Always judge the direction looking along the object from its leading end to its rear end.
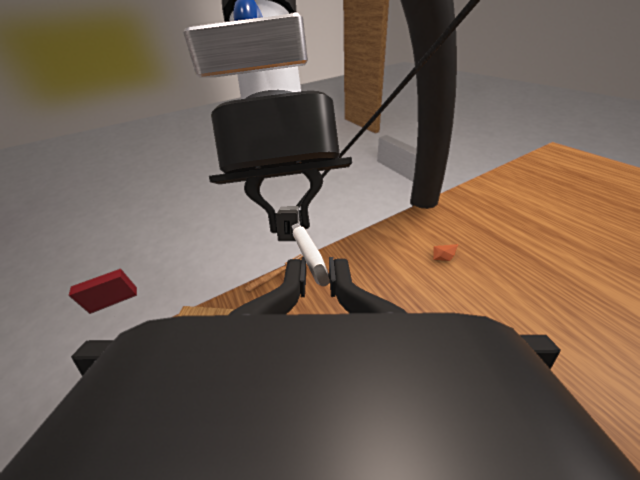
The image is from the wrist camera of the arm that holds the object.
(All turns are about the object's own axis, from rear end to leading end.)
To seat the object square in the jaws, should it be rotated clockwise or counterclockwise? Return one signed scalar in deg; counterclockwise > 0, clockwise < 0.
+20.4
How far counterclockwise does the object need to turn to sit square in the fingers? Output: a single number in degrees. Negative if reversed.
+20.4
